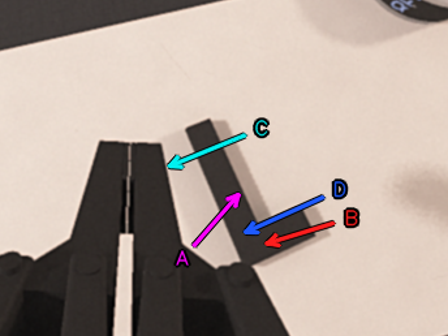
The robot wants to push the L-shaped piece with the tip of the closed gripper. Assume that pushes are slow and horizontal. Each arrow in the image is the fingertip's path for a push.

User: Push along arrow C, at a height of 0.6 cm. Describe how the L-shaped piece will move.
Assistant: It slides, and turns counterclockwise by about 50° (seen from above).
